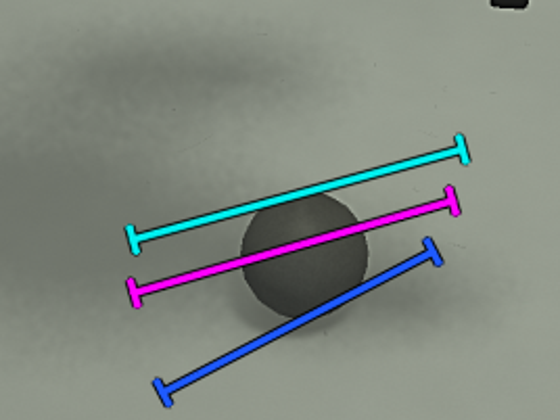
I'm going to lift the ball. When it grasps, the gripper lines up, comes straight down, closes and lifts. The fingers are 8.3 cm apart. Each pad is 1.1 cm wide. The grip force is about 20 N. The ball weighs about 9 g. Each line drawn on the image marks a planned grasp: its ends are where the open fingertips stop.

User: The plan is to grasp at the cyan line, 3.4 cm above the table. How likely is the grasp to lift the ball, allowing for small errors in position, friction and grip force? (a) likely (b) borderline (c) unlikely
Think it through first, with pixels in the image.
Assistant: Open fingertips: (133, 239) and (462, 149)
Way in: clear.
Between the pads: nothing. They close 0.4 cm short of it.
Answer: c
